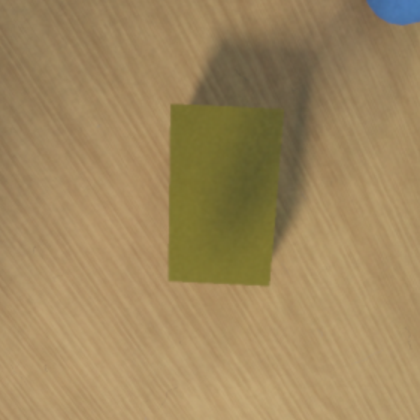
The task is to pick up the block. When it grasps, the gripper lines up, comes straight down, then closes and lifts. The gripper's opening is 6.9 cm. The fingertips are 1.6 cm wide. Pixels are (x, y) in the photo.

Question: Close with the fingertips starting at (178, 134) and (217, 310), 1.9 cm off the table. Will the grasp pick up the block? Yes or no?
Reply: No
